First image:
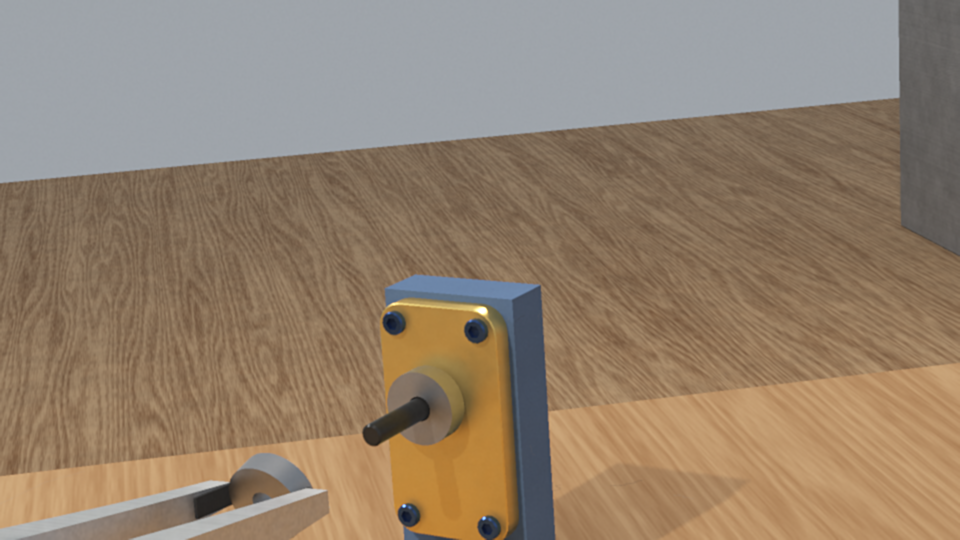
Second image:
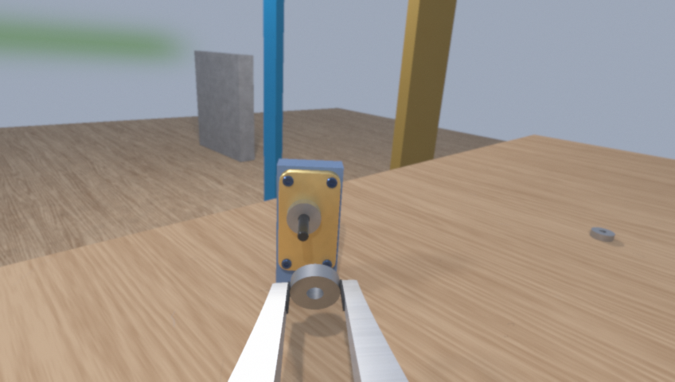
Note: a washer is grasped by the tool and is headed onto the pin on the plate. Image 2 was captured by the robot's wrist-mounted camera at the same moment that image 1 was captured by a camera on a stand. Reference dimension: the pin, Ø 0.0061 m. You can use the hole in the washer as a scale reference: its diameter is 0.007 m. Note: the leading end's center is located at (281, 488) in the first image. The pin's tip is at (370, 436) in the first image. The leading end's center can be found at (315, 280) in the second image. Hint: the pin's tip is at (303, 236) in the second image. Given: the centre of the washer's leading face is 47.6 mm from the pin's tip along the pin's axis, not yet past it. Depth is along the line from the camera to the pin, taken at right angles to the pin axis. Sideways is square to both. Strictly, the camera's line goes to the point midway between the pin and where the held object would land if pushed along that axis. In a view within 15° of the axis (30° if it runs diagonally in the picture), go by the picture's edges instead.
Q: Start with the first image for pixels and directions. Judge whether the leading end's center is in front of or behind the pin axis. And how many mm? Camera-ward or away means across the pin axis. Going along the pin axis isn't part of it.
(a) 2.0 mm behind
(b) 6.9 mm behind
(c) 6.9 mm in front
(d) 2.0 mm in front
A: c

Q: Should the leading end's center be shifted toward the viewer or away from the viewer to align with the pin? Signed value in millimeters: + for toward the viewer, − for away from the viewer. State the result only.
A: -6.9

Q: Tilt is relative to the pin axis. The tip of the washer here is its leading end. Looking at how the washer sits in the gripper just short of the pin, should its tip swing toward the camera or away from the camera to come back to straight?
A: Its tip should swing 9° away from the camera.

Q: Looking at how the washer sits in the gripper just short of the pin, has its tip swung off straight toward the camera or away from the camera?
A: Its tip has swung 9° toward the camera.
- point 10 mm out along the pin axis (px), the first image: (349, 448)
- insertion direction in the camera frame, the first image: [0.51, -0.24, 0.83]
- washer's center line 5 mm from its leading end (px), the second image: (315, 289)
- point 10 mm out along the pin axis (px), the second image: (302, 245)
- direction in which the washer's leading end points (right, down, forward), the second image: [-0.05, -0.58, 0.82]
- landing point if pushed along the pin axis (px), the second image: (314, 231)
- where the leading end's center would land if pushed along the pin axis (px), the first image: (389, 427)
